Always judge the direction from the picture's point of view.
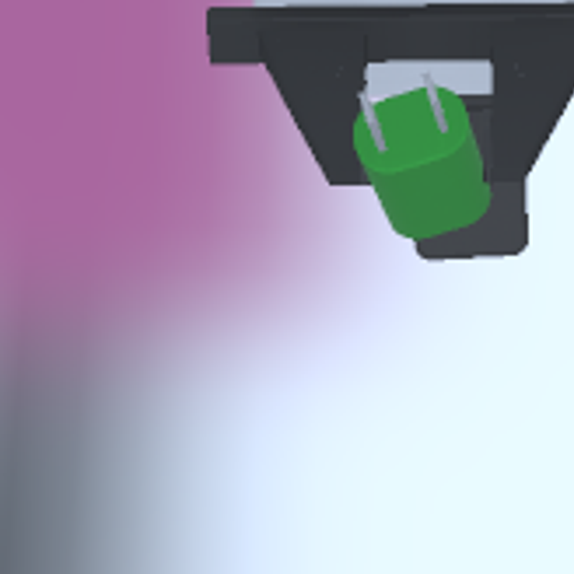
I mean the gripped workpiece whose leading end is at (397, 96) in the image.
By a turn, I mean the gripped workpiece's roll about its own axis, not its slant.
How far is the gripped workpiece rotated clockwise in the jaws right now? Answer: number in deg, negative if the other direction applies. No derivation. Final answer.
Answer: -15.5
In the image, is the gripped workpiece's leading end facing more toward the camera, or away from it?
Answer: toward
